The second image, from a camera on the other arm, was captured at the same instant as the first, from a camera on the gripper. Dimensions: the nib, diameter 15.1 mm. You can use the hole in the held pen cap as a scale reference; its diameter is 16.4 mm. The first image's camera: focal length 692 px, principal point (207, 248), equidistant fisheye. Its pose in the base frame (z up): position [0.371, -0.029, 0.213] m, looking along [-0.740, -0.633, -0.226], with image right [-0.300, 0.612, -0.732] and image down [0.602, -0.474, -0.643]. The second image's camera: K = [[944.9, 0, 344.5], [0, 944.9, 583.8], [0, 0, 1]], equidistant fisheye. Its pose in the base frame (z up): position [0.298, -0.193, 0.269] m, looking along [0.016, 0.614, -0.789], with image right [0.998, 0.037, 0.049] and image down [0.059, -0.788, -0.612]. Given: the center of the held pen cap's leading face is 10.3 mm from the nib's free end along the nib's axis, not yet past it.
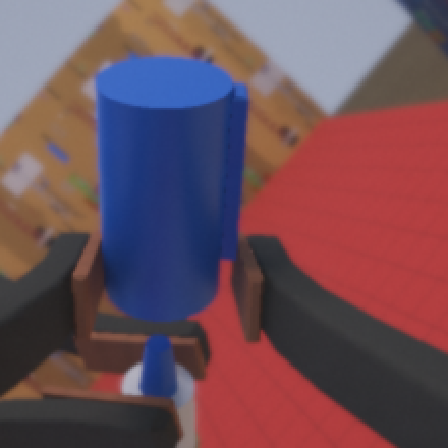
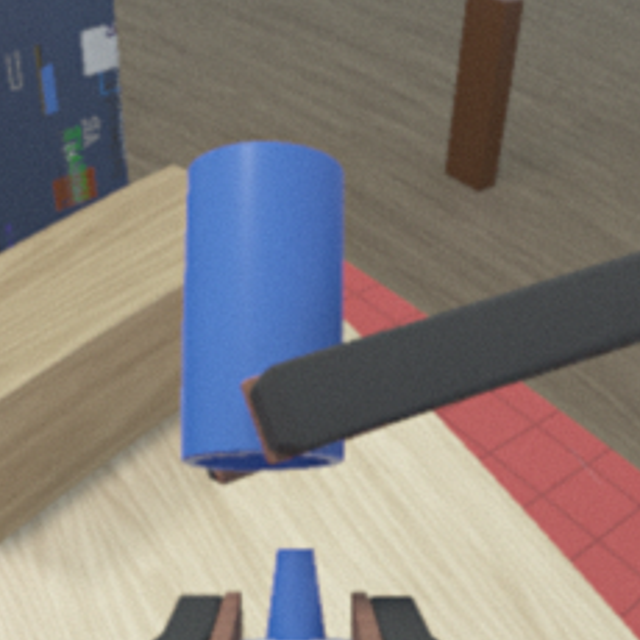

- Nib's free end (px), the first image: (158, 343)
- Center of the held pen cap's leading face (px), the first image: (161, 284)
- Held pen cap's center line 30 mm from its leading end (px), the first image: (163, 126)
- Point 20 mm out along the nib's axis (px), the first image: (158, 252)
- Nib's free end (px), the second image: (295, 548)
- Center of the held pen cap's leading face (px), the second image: (262, 462)
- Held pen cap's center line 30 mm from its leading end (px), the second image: (264, 228)
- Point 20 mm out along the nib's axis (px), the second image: (295, 384)
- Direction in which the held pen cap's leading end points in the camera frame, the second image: [0.01, 1.00, 0.01]
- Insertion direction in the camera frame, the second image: [0.01, 1.00, 0.01]
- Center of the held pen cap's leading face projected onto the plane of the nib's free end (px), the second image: (263, 548)
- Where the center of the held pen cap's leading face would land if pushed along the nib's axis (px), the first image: (161, 328)
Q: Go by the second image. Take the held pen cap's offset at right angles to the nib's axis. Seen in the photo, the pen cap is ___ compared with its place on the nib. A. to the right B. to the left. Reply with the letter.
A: B
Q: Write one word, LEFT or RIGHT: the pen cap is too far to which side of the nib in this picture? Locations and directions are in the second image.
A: LEFT
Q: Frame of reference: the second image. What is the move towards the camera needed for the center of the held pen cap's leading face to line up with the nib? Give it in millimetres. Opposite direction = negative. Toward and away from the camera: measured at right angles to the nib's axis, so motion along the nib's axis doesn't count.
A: -0.6
